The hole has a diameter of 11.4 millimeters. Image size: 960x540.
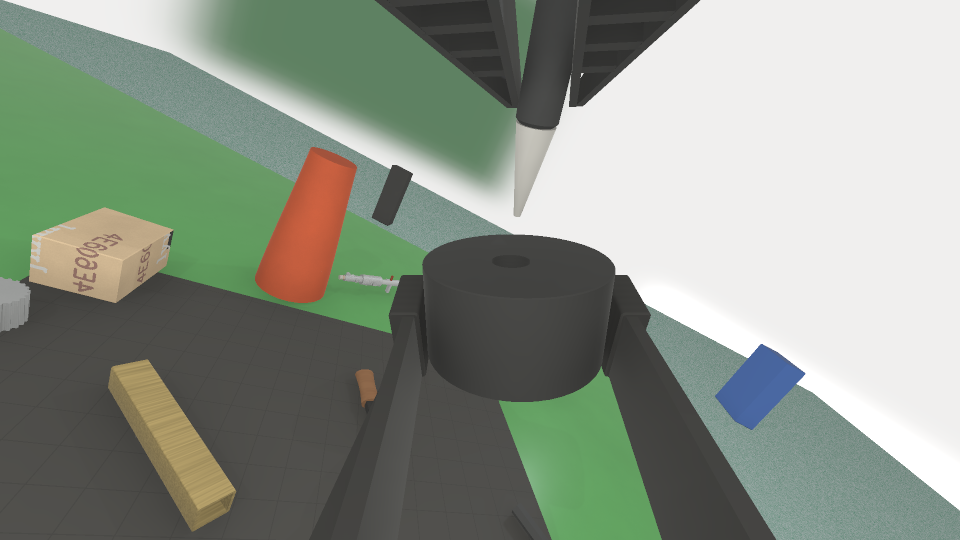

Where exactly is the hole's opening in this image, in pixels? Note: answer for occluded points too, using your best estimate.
(511,261)
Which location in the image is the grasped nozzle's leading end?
(517,215)
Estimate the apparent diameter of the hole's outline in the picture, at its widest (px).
39
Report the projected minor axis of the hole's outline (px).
13
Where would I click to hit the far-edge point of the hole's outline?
(511,254)
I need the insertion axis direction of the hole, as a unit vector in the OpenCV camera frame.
[0.00, 0.92, 0.38]
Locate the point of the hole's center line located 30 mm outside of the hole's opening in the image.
(514,150)
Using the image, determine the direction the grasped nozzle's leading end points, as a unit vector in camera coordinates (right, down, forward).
[-0.13, 0.79, 0.59]
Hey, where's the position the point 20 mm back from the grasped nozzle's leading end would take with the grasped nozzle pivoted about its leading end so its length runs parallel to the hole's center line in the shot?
(519,141)
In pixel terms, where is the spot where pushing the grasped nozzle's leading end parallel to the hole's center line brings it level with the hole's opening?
(515,254)
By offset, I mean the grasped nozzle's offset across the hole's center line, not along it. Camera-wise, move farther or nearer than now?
Nearer
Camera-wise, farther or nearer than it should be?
Farther
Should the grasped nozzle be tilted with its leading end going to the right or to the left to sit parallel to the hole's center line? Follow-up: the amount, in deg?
8.9° right
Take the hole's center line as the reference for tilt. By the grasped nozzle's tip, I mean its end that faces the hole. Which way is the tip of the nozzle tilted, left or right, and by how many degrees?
Left, 8.9 degrees
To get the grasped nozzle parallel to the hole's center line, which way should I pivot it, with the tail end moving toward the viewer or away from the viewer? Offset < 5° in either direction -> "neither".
away
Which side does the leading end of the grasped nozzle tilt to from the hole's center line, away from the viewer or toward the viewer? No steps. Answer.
away
